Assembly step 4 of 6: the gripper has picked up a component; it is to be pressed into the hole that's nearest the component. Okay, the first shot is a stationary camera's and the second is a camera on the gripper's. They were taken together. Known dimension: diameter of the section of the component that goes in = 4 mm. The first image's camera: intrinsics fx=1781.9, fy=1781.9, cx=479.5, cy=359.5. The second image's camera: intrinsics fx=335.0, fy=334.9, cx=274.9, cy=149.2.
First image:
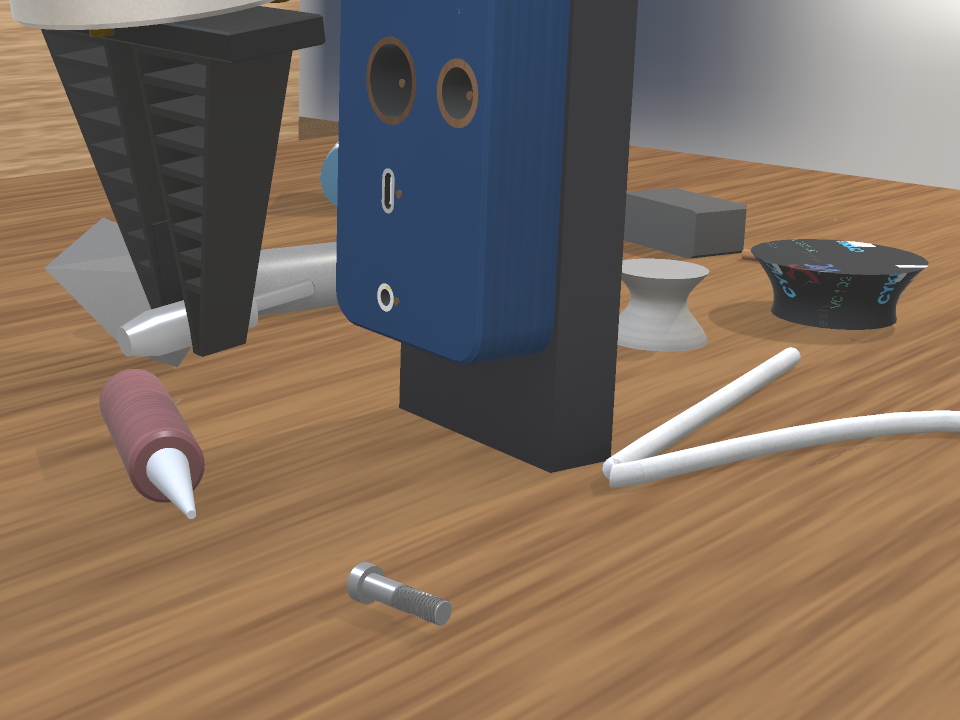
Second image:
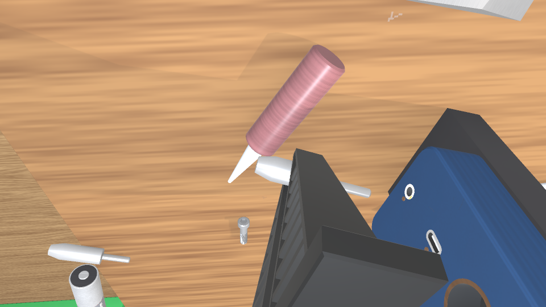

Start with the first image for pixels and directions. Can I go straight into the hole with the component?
Not yet. Tilt the component's tail end 9° toward the top of the picture and 2° to the near side, pivoting on its tip. Shift the component 0.005 m toward the bottom of the picture and 0.001 m to the far side. Then guide it straight in.
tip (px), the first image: (311, 286)
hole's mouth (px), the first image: (385, 297)
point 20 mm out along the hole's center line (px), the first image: (316, 306)
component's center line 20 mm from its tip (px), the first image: (238, 307)
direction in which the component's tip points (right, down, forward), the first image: [0.79, -0.27, 0.55]
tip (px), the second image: (369, 193)
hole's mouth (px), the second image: (409, 191)
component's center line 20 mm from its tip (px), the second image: (324, 182)
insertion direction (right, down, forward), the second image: [0.96, 0.16, 0.21]
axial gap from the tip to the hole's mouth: 0.021 m
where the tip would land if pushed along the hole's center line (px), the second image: (413, 200)
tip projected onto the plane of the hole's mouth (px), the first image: (385, 277)

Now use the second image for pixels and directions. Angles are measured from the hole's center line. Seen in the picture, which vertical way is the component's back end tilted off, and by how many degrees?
Up, 6°

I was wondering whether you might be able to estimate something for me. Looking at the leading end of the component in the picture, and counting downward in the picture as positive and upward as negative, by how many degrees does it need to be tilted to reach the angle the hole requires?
-6°

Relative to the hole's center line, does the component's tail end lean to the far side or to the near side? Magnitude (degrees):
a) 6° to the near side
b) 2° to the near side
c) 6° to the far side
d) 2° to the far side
c
